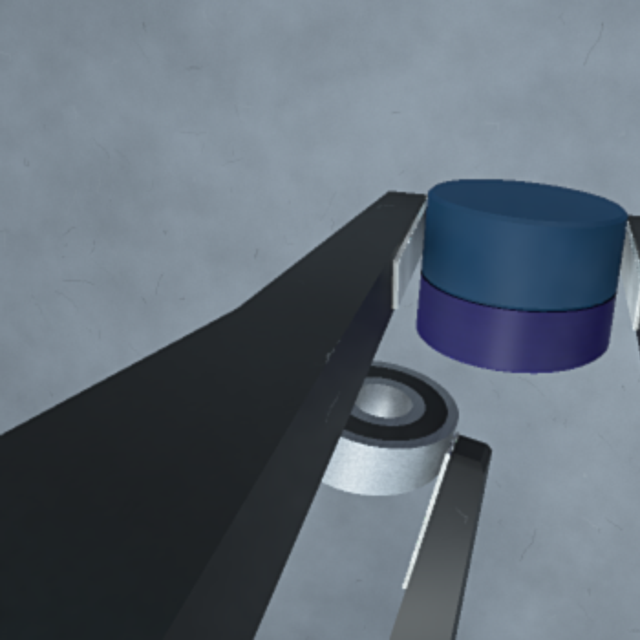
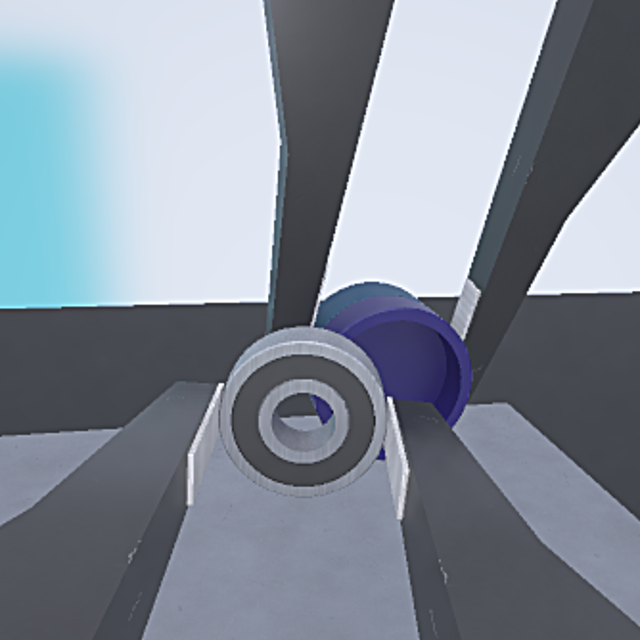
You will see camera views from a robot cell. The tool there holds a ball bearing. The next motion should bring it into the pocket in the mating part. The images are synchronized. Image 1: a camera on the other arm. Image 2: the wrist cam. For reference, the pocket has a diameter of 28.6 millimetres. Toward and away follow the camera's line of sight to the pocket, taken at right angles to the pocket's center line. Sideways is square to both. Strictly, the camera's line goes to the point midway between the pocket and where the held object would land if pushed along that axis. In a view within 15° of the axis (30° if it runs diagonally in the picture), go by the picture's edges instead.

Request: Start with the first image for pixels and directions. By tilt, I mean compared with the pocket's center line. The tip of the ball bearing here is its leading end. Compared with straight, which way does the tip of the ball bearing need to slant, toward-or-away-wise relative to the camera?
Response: Away from the camera

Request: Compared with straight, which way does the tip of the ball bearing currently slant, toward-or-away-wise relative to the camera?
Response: Toward the camera

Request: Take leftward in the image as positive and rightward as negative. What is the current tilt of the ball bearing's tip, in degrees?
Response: -11°

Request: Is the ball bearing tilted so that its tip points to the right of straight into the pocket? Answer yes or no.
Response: yes
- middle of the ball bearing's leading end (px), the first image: (382, 400)
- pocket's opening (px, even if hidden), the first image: (514, 331)
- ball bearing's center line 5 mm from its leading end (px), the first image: (375, 424)
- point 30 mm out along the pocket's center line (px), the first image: (495, 483)
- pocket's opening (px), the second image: (395, 387)
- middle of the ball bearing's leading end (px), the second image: (305, 403)
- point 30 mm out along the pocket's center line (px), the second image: (445, 451)
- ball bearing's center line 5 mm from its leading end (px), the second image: (304, 413)
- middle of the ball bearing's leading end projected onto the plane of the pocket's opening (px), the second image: (292, 373)
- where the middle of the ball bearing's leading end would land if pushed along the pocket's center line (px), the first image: (389, 318)

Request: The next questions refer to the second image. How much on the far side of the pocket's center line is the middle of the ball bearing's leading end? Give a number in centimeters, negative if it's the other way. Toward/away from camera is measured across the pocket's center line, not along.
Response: -1.43

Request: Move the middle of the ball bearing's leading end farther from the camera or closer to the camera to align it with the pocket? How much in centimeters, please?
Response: farther, 1.43 cm
